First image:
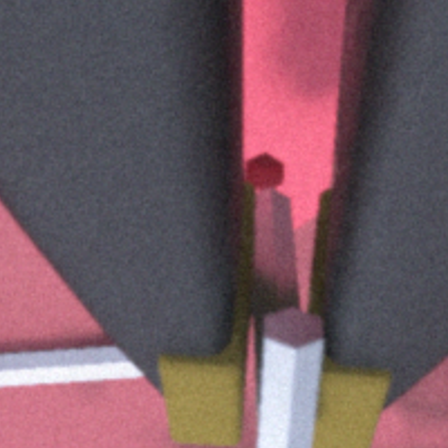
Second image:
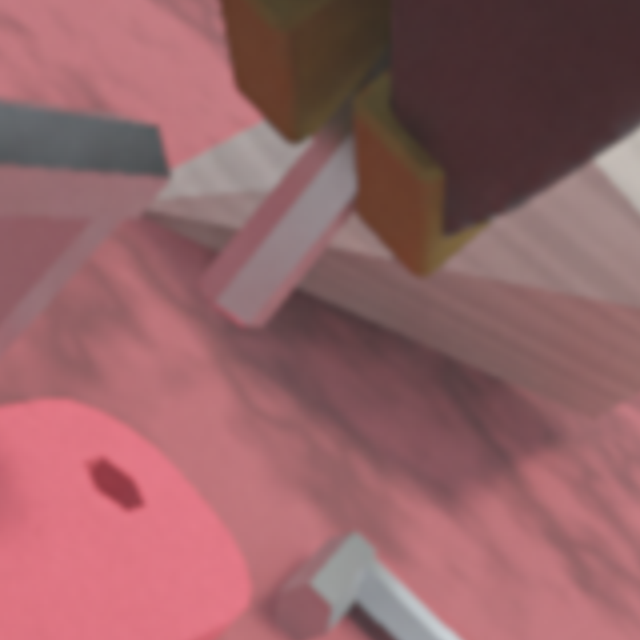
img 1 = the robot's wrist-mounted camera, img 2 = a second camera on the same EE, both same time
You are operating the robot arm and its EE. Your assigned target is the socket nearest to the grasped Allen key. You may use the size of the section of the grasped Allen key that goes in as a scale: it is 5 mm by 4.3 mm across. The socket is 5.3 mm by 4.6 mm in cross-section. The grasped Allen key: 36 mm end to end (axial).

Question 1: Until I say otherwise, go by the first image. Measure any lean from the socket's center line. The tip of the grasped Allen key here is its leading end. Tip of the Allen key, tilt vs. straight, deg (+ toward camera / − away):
4°

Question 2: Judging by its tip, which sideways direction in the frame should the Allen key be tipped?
Right

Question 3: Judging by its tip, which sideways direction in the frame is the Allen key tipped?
Left

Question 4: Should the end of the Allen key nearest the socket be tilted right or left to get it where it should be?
right

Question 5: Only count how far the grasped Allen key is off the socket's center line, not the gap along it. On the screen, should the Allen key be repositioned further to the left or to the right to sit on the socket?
It should be repositioned further to the left.

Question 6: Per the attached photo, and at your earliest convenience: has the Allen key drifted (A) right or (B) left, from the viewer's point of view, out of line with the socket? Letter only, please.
A

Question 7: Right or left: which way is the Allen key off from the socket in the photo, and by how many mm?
Right, 0.8 mm

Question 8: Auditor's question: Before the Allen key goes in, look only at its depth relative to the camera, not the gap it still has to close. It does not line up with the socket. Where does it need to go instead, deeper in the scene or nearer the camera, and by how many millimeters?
Deeper in the scene, 4.8 mm
